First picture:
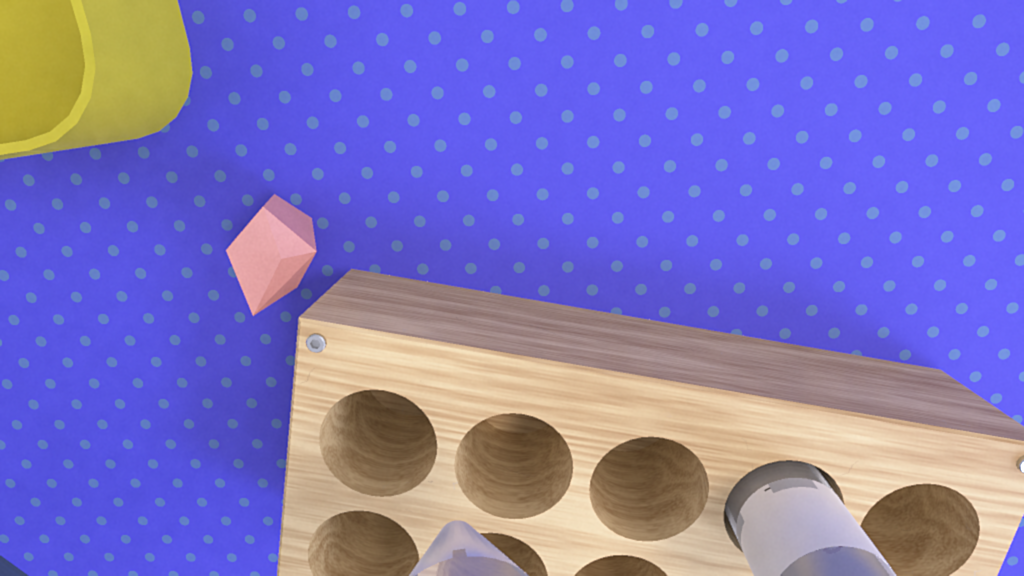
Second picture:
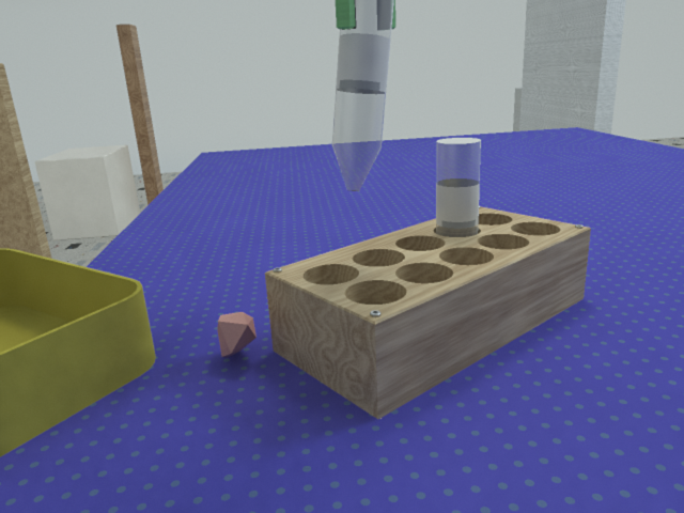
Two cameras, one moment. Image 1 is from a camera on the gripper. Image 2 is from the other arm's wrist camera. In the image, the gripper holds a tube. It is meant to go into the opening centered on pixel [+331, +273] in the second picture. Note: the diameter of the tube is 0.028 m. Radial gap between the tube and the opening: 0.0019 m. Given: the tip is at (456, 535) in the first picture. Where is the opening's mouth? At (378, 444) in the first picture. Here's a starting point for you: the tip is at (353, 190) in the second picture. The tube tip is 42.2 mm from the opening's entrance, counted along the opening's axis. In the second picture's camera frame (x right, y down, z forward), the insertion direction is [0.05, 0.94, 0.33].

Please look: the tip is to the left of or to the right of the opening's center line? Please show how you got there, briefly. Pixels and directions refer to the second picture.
Tip at (353, 190), opening at (331, 273)
Gap along the axis ≈ 42.2 mm
Pushed straight in, it lands at (356, 259)
Its miss has a component of 26.1 px to the right
Scale that way ≈ 1.72 px/mm
Offset = 26.1 / 1.72 = 15.2 mm
Answer: right

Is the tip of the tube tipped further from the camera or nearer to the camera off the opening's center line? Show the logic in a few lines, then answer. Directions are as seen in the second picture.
If it were straight, the tube would be seen about 77° from end-on
It's seen about 85° from end-on
Its tail end leans 85 - 77 = 8° further from the camera, so its tip points nearer to the camera
Answer: nearer

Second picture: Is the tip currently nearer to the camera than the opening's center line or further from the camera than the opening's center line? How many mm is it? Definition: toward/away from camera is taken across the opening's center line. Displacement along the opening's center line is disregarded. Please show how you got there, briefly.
The second picture: tip at (353, 190), opening at (331, 273)
The first picture: tip at (456, 535), opening at (378, 444)
Let g be the gap along the axis, d the offset away from the second picture's camera, and s the offset to the right in the second picture
s ≈ 15.2 mm
In the second picture it looks 46.9 mm out along the axis: 0.93 g + 0.36 d - 0.01 s = 46.9
In the first picture it looks 10.3 mm out along the axis: 0.52 g - 0.79 d + 0.34 s = 10.3
Solving: g = 42.3 mm, d = 21.4 mm
Answer: further, 21.4 mm

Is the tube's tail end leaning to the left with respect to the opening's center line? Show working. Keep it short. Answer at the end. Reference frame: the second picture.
Tip at (353, 190)
50 mm back along its center line: (360, 100)
If it were straight, that would be at (348, 100)
The difference has a component of 11.5 px to the right
At about 1.82 px/mm, that's 11.5 / 1.82 = 6.3 mm
Its tail end leans asin(6.3 / 50) = 7° that way, so its tip points to the left
Answer: no
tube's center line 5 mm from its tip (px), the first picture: (458, 550)
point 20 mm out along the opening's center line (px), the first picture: (359, 485)
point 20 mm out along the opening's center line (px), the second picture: (328, 240)
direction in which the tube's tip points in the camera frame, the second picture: [-0.07, 0.98, 0.20]
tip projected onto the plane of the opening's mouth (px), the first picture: (475, 436)
